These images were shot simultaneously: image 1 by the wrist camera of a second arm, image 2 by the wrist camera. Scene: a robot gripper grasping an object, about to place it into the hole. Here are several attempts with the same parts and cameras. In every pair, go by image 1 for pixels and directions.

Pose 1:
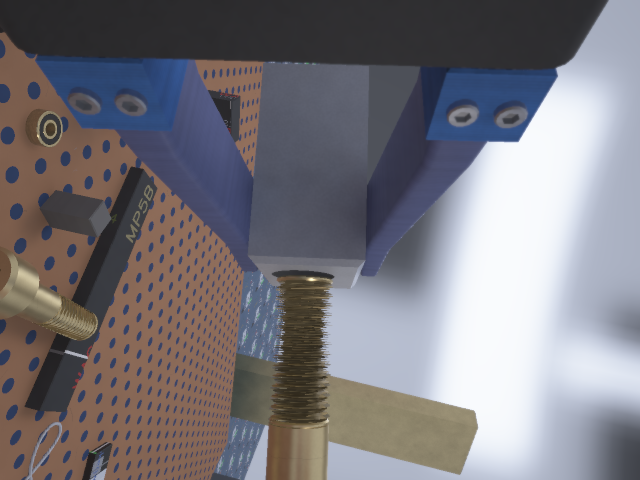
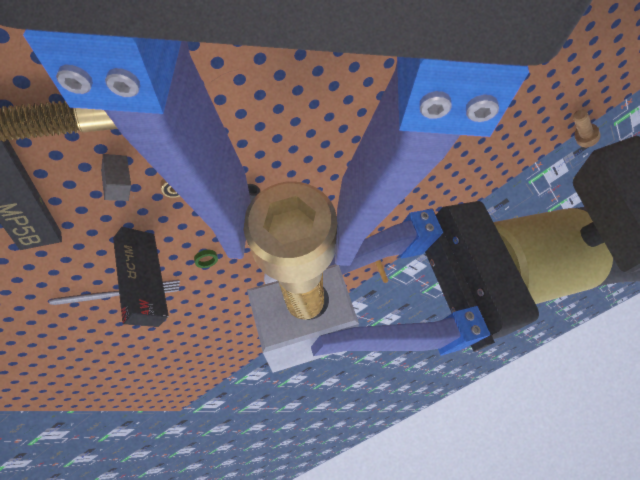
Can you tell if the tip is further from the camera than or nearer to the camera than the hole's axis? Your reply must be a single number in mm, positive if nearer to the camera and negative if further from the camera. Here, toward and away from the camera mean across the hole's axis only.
-2.0
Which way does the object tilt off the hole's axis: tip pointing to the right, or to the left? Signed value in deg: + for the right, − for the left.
-0.4
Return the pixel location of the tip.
[305, 278]
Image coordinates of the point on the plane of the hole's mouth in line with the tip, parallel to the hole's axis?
[305, 276]

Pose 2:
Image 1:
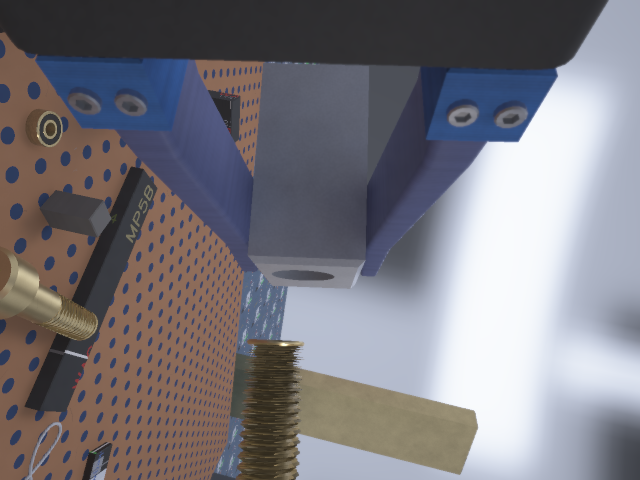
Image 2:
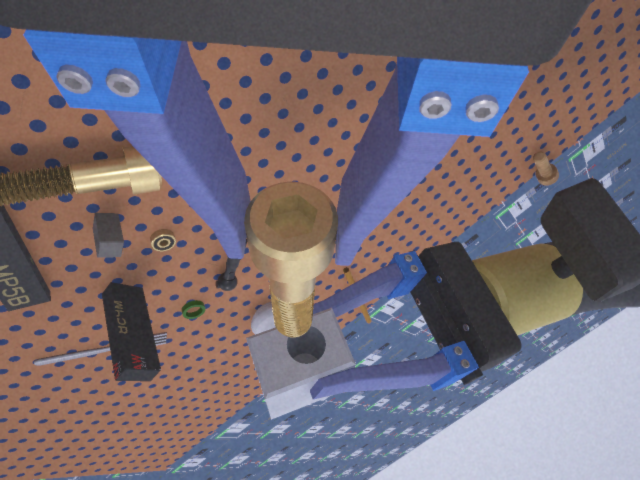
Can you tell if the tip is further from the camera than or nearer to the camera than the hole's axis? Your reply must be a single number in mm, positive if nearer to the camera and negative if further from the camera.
-5.1
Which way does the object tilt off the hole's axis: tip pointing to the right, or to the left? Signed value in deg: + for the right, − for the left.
0.0
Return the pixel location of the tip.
[276, 340]
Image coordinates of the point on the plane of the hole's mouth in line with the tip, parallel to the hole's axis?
[280, 276]

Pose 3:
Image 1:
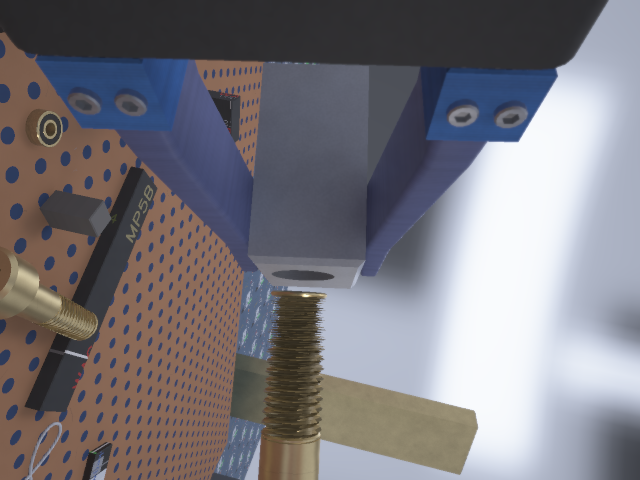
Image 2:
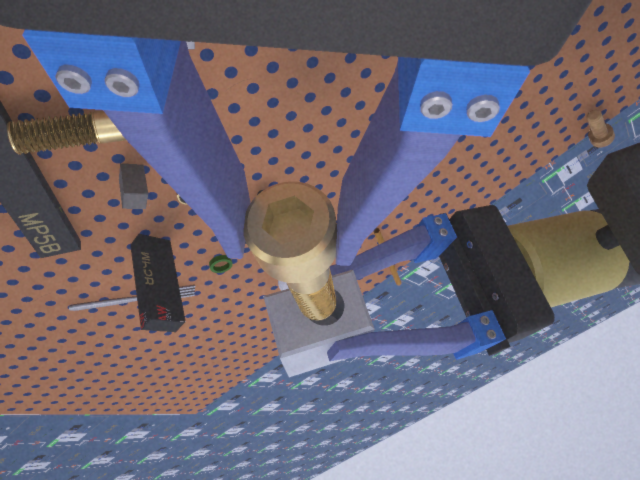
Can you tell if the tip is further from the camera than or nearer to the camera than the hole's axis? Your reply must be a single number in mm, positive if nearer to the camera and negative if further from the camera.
-3.2
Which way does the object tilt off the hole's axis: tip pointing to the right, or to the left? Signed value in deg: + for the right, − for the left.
+0.3
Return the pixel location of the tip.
[299, 292]
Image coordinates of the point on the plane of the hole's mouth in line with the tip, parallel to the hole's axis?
[299, 277]

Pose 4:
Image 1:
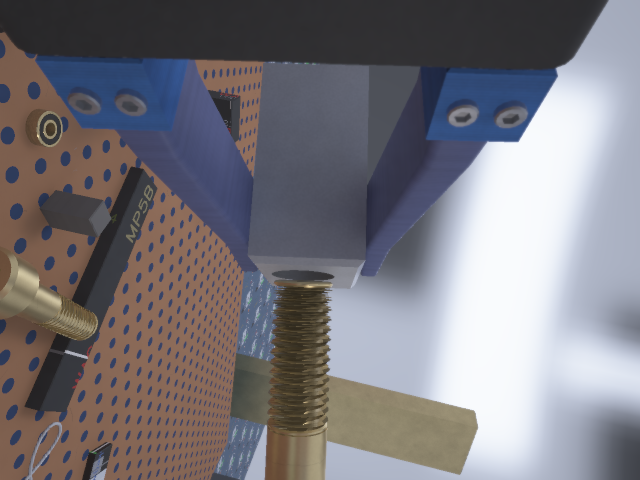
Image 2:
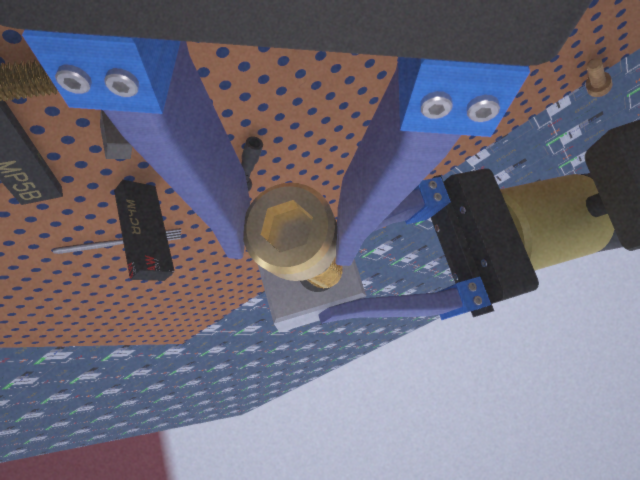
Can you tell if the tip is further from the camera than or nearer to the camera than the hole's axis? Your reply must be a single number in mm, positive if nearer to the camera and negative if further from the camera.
+3.7
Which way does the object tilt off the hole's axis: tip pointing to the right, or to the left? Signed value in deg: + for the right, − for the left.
-0.5
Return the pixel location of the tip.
[303, 281]
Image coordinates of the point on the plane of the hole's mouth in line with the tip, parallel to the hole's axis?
[303, 274]

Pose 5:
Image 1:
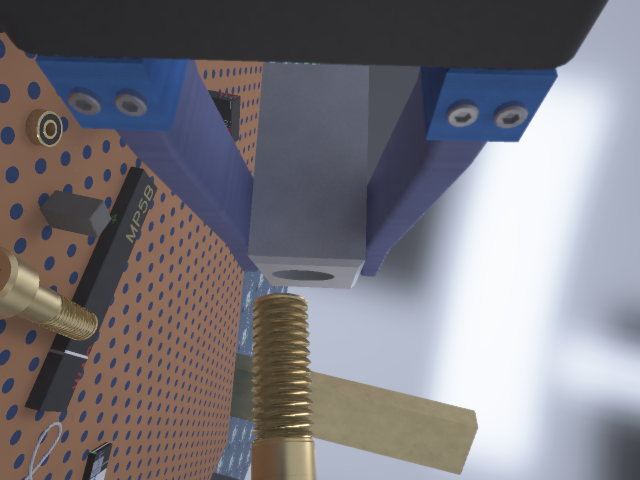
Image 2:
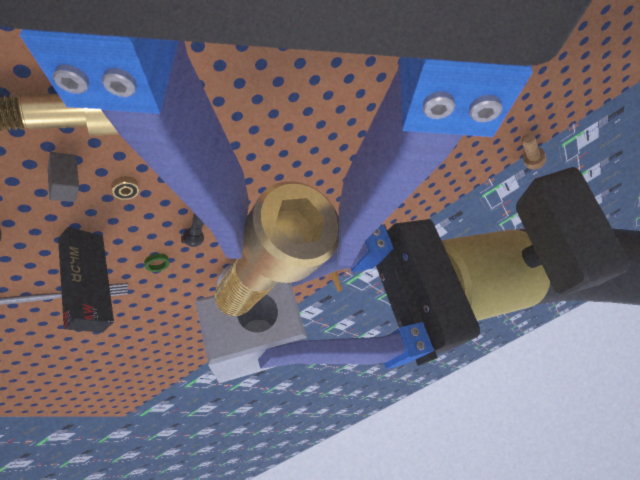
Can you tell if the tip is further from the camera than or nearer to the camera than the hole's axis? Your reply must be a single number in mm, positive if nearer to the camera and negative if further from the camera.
-10.9
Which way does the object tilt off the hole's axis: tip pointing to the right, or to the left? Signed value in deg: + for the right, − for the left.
-4.8
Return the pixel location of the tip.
[280, 302]
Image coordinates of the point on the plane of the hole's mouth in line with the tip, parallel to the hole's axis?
[281, 279]

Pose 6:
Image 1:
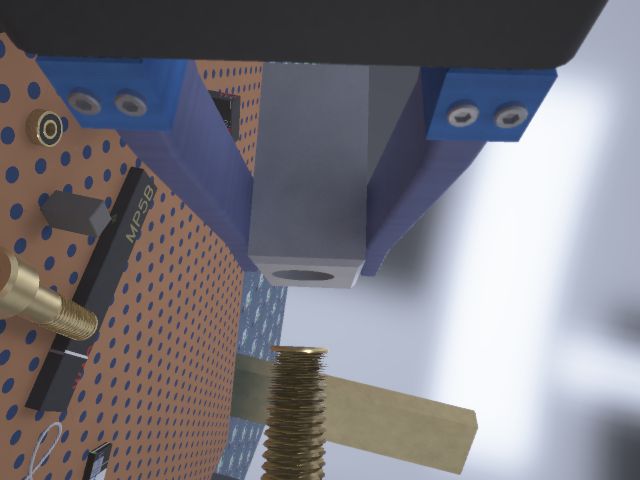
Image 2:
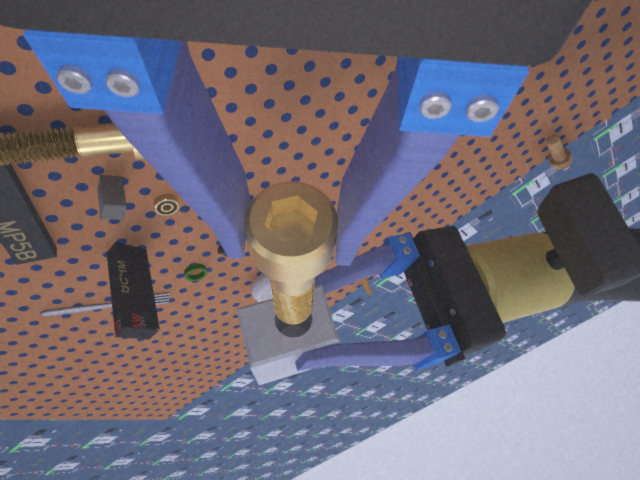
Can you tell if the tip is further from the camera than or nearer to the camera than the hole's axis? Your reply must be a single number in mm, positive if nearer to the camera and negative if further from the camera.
0.0
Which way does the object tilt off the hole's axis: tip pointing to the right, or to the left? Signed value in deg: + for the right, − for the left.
0.0
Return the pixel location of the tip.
[299, 346]
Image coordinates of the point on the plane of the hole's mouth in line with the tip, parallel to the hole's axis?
[303, 275]
